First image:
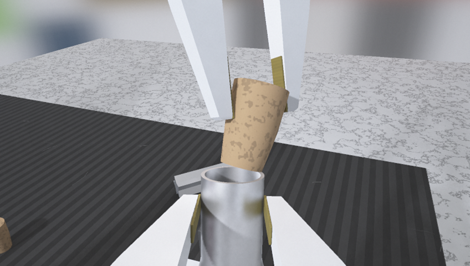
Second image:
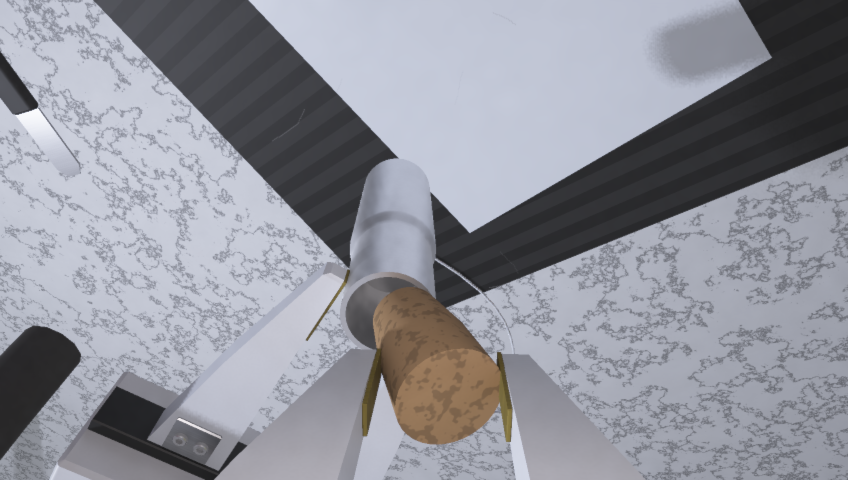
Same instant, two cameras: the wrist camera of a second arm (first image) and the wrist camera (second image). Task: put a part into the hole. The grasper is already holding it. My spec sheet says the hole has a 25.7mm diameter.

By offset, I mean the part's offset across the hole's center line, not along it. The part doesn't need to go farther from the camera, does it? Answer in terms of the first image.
No, it doesn't.

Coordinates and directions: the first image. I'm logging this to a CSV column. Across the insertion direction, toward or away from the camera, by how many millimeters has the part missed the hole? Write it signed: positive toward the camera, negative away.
-3.7

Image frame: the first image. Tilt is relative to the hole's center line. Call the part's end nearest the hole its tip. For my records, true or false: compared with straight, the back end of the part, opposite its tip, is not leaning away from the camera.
False

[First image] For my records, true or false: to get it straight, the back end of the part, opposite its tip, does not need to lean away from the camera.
True

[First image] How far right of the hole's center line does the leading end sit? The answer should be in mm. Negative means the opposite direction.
3.9

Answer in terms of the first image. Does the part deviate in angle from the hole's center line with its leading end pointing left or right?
left
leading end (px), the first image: (241, 166)
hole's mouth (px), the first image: (232, 174)
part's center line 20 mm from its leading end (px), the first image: (251, 124)
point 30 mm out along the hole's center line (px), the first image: (233, 108)
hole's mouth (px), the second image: (388, 315)
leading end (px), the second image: (406, 317)
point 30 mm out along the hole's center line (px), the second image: (384, 376)
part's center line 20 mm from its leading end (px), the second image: (426, 354)
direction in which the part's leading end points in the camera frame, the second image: [-0.28, -0.36, 0.89]
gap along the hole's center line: 2.9 mm
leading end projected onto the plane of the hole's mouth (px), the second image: (406, 312)
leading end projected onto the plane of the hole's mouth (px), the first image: (241, 172)

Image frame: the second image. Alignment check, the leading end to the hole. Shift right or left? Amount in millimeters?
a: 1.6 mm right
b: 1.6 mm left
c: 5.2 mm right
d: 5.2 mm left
d

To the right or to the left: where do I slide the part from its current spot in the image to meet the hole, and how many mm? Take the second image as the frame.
To the left, 5.2 mm
